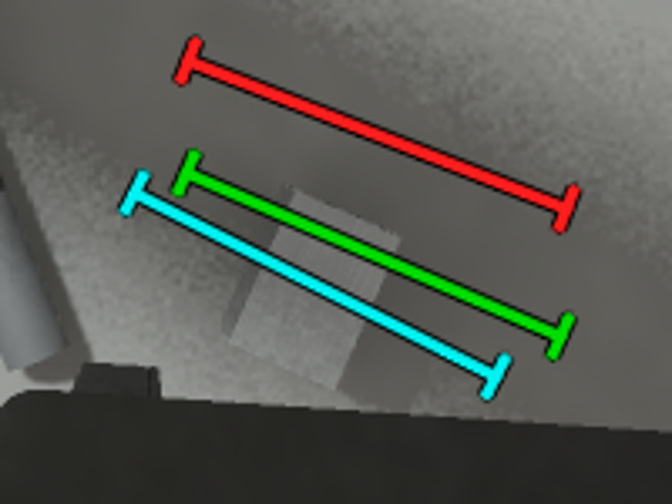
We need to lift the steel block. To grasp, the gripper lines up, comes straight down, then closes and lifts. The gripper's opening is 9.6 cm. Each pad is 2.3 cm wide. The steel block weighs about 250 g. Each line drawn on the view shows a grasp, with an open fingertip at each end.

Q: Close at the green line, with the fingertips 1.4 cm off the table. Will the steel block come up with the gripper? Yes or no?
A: Yes
